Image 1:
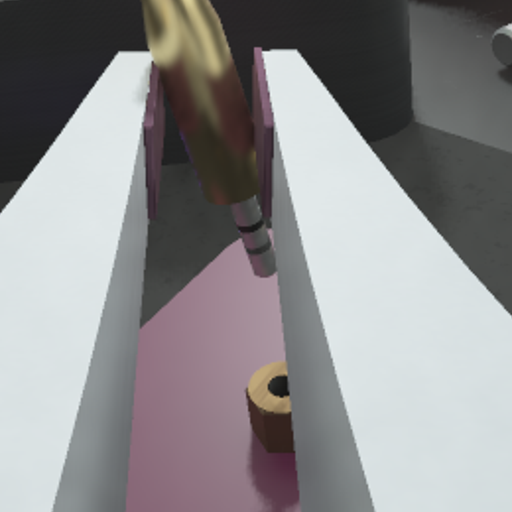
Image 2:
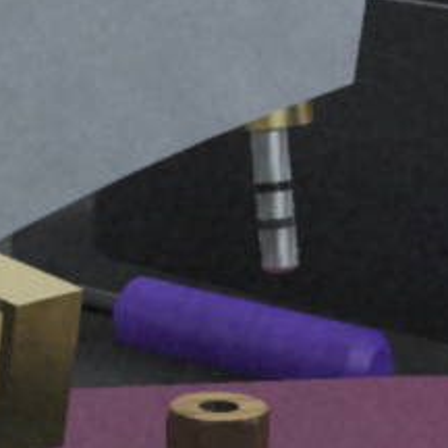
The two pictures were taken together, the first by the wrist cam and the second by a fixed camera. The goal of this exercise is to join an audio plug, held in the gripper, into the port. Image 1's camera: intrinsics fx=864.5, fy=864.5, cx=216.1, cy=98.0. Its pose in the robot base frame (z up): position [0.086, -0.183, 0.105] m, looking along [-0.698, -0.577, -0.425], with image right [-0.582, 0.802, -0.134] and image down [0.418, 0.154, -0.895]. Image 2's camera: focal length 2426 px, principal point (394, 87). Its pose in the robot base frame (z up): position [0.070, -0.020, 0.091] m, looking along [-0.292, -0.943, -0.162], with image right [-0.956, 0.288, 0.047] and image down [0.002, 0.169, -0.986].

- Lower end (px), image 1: (267, 271)
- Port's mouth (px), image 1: (283, 386)
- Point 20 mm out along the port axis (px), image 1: (266, 258)
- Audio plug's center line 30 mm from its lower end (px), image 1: (197, 72)
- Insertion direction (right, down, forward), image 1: [0.13, 0.90, 0.42]
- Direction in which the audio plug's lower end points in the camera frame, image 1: [0.30, 0.86, 0.41]
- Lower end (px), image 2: (280, 270)
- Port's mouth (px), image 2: (218, 406)
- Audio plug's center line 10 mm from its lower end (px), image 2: (271, 166)
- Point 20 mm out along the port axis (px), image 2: (226, 197)
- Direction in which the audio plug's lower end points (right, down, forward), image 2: [0.09, 0.99, 0.06]
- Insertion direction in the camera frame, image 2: [-0.05, 0.99, 0.16]
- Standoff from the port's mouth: 11.6 mm
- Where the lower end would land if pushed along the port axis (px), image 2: (275, 387)
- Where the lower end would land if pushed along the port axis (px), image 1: (276, 340)

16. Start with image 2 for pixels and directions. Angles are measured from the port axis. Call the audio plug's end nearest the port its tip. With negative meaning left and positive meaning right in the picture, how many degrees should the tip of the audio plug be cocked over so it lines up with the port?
-7°

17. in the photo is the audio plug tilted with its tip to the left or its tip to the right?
right

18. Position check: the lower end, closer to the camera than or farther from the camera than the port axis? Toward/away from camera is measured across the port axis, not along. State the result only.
Farther

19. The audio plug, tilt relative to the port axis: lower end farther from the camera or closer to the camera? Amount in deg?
Closer, 6°

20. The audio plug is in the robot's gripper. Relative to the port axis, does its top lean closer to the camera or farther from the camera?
Farther
